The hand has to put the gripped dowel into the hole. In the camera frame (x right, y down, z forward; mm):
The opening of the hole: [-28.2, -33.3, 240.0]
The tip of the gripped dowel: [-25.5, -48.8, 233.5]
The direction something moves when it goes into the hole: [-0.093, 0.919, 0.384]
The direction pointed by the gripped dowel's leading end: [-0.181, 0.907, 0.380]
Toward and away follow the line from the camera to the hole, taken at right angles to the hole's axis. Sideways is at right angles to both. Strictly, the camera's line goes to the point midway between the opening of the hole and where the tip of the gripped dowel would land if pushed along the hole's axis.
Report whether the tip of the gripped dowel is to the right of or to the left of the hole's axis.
right
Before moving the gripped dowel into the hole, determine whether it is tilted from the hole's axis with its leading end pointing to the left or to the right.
left
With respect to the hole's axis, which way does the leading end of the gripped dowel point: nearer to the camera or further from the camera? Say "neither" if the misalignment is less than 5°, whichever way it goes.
neither
